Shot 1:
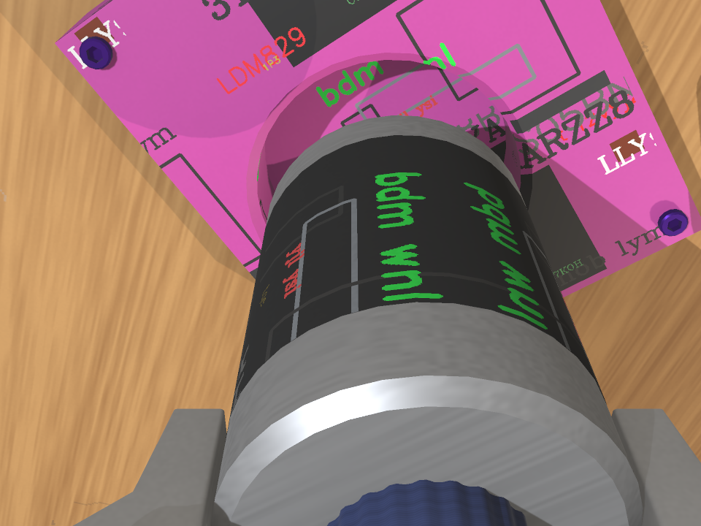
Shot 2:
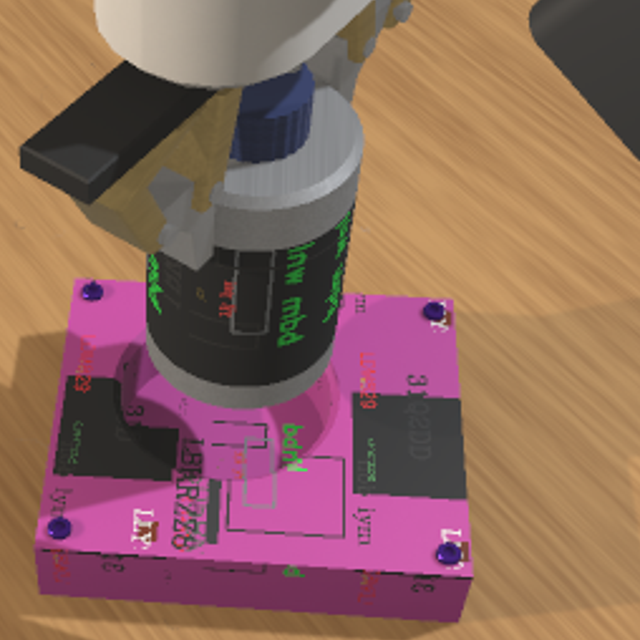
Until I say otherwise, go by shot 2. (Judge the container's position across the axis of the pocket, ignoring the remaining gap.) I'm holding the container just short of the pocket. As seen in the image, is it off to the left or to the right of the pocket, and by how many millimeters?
To the right, 2.6 mm

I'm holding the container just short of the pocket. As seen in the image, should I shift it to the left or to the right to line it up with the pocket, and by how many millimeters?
To the left, 2.6 mm

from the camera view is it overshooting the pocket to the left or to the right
to the right

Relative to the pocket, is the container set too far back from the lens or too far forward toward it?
Too far forward toward the lens, 1.7 mm.

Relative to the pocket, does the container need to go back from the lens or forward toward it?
Back from the lens, 1.7 mm.
